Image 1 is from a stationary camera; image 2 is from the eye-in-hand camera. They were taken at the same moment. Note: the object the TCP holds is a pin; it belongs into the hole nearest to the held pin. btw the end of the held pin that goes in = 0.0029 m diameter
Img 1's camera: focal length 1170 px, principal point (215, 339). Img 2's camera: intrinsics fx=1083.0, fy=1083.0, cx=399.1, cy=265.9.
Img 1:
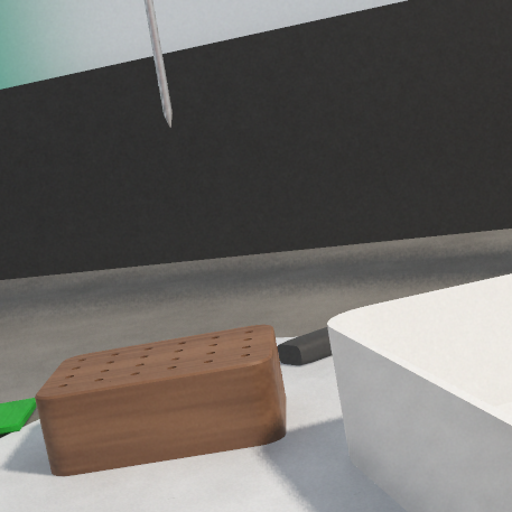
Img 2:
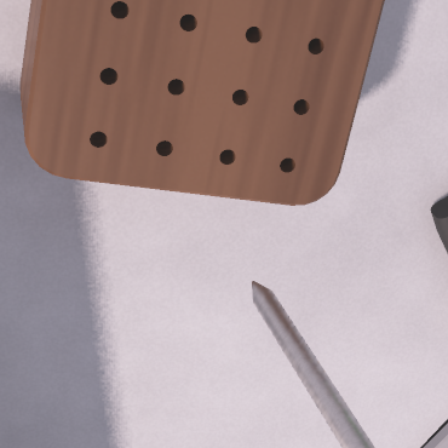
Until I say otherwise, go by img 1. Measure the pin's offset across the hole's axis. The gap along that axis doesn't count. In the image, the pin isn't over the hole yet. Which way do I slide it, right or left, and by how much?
Left, 1 mm
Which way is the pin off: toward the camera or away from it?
Toward the camera, 2 mm.
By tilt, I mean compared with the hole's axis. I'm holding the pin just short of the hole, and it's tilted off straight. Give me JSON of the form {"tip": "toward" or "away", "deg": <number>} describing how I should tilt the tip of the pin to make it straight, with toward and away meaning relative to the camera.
{"tip": "away", "deg": 6}
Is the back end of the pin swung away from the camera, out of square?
Yes
